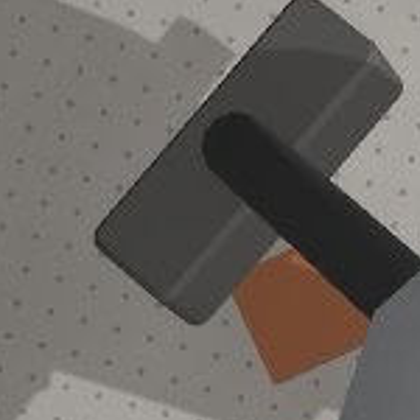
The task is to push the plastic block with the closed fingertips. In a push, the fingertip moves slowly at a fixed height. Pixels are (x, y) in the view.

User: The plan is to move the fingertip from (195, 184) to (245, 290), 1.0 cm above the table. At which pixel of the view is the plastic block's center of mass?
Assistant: (304, 309)

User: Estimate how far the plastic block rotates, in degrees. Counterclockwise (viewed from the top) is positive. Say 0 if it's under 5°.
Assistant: 33
